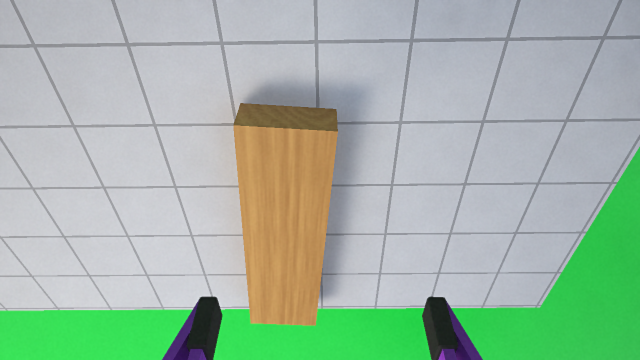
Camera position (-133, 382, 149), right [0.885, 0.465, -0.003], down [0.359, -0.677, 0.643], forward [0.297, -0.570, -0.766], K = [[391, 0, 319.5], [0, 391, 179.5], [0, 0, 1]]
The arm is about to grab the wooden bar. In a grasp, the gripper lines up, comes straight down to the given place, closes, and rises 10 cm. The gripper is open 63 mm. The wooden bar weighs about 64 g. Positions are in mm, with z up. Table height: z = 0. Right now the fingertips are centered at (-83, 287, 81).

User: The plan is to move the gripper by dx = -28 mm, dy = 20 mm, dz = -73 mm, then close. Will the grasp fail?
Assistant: Yes
